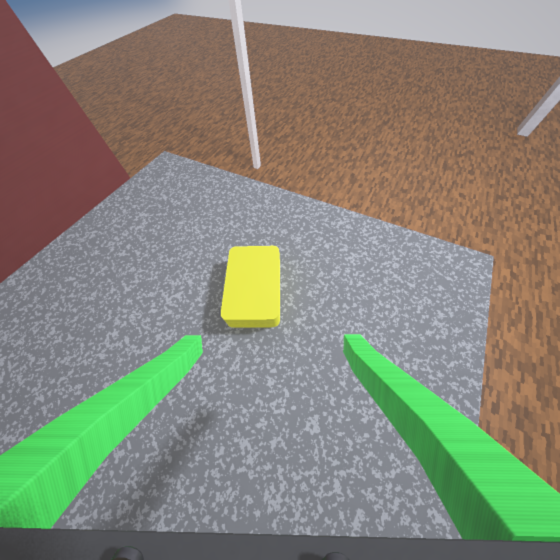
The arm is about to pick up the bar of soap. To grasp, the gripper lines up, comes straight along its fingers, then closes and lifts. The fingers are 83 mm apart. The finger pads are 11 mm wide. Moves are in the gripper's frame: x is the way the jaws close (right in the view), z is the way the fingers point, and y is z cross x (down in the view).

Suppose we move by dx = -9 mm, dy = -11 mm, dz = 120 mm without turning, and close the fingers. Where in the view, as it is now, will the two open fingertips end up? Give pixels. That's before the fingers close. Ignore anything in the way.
(232, 283) and (308, 282)

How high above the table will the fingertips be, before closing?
22 mm

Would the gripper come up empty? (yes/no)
yes

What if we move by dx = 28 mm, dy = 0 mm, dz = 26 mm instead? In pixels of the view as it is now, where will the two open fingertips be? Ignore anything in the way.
(254, 326) and (374, 325)

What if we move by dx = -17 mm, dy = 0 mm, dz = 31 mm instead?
(194, 324) and (308, 323)

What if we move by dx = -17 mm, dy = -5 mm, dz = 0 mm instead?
(172, 337) and (313, 336)

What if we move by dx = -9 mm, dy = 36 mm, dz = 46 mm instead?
(215, 359) and (316, 358)

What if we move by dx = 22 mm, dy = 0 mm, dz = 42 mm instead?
(250, 318) and (359, 317)

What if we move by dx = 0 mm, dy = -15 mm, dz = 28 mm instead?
(215, 305) and (334, 304)

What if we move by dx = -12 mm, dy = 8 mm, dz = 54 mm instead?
(212, 322) and (312, 321)

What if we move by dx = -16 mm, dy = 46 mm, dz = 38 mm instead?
(205, 375) and (309, 375)
